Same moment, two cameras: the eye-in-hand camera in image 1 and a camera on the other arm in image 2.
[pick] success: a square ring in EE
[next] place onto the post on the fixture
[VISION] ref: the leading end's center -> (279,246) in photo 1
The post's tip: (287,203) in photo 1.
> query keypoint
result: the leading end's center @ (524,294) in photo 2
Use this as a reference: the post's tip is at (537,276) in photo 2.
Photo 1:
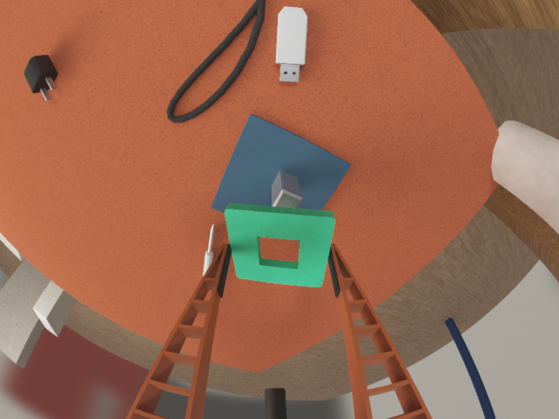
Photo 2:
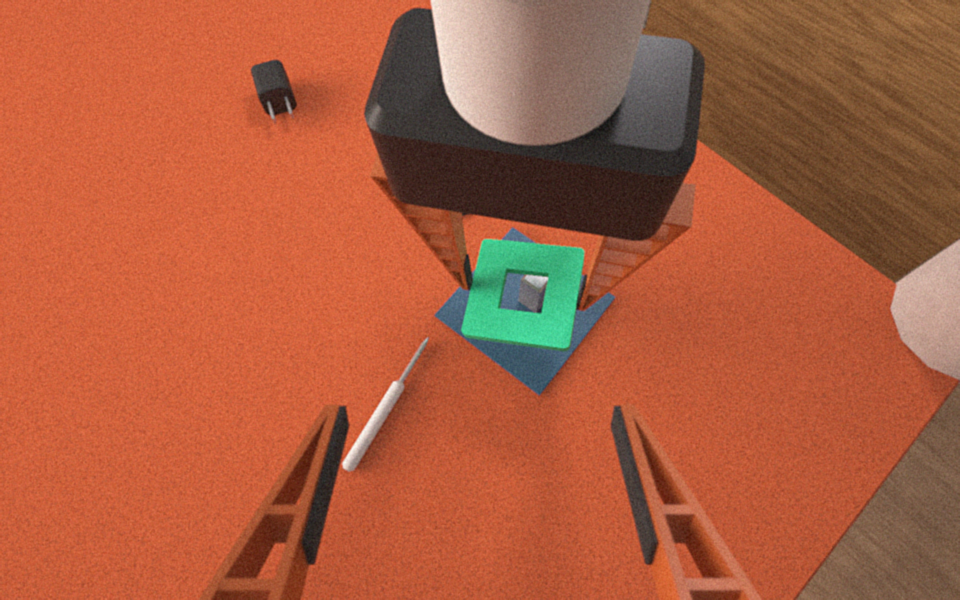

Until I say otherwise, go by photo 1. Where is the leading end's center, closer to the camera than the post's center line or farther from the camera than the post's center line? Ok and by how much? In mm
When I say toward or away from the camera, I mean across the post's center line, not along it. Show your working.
Photo 1: leading end at (279,246), post at (287,203)
Photo 2: leading end at (524,294), post at (537,276)
Let g be the gap along the axis, d the offset away from photo 1's camera, and s the offset to the right in photo 1
s ≈ -6.4 mm
In photo 1 it looks 24.8 mm out along the axis: 0.51 g + 0.86 d + 0.04 s = 24.8
In photo 2 it looks -10.8 mm out along the axis: 0.44 g - 0.9 d + 0.06 s = -10.8
Solving: g = 16.2 mm, d = 19.5 mm
Final answer: 19.5 mm farther
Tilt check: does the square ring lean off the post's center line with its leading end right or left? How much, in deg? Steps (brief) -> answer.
Leading end at (279,246)
10 mm back along its center line: (277,259)
If it were straight, that would be at (280,258)
The difference has a component of 3.2 px left
At about 1.8 px/mm, that's 3.2 / 1.8 = 1.8 mm
Its back end leans asin(1.8 / 10) = 10° that way, so its leading end points right
Final answer: 10° right
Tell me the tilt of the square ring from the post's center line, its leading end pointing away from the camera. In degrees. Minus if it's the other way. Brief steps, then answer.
Leading end at (279,246)
10 mm back along its center line: (277,259)
If it were straight, that would be at (280,258)
The difference has a component of 0.4 px farther from the camera
At about 1.27 px/mm, that's 0.4 / 1.27 = 0.3 mm
Its back end leans asin(0.3 / 10) = 2° that way, so its leading end points closer to the camera
Final answer: -2
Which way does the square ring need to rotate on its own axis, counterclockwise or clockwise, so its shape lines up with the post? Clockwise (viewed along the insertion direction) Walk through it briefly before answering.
Across its leading end, its midline runs from (233,241) to (327,251)
Matched to the post, that would run from (235,225) to (320,265)
So it's rolled about 27° counterclockwise
Final answer: Clockwise
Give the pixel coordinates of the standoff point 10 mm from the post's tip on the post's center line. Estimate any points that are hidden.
(288,212)
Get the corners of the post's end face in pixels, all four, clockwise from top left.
(283,192), (299,199), (291,214), (274,207)
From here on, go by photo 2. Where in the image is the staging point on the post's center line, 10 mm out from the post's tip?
(539,269)
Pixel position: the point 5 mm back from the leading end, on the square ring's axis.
(523,291)
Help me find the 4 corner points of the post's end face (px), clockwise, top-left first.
(535,264), (551,275), (539,289), (524,278)
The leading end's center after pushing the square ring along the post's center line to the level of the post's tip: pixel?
(523,306)
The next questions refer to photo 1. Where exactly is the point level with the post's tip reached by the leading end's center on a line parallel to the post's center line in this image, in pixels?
(278,230)
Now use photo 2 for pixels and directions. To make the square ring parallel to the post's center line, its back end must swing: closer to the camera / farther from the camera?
Farther
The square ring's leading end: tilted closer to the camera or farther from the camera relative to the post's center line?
Farther
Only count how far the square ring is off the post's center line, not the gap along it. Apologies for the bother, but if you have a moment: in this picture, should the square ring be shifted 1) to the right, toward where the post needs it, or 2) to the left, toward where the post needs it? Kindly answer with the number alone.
1
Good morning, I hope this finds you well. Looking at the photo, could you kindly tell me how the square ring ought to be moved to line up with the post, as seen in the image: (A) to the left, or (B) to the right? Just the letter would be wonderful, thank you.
B
